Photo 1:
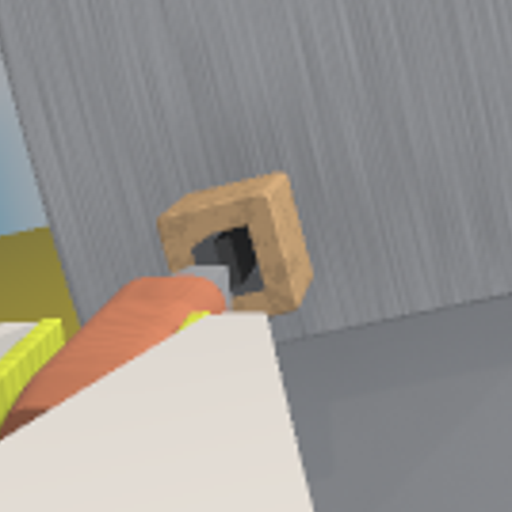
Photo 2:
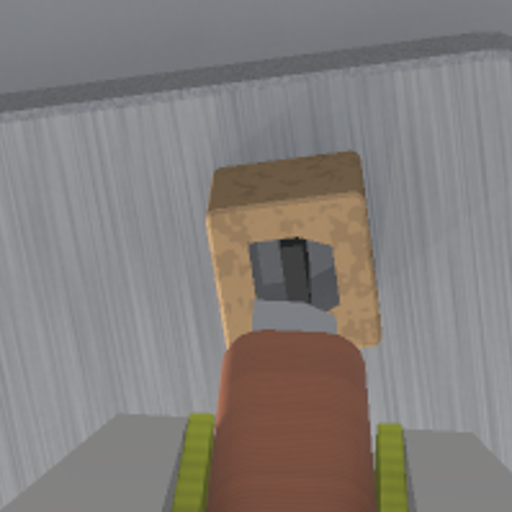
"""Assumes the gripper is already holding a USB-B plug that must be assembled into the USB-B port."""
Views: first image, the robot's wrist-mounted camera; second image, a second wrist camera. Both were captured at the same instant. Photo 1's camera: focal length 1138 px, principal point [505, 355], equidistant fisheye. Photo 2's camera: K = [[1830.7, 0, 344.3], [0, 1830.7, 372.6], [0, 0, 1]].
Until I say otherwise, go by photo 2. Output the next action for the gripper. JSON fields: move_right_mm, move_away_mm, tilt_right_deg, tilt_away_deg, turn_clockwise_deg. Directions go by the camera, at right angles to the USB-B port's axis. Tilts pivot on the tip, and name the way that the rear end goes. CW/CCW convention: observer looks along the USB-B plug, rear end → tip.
{"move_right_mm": 0.1, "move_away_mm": 0.0, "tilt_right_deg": 0, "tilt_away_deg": 0, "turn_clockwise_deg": -11}
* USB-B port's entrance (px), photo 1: [226, 264]
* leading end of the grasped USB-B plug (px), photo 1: [199, 299]
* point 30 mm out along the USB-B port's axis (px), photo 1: [169, 339]
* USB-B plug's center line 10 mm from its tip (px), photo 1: [179, 326]
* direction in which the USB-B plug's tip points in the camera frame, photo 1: [-0.04, -0.33, 0.94]
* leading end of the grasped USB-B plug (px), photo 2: [293, 343]
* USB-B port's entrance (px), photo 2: [295, 280]
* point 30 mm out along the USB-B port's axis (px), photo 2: [293, 407]
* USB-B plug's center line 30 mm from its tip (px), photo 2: [290, 496]
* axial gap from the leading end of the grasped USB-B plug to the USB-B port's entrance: 16.0 mm
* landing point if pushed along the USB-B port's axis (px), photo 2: [294, 280]
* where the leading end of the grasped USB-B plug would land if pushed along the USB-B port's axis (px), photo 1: [227, 264]
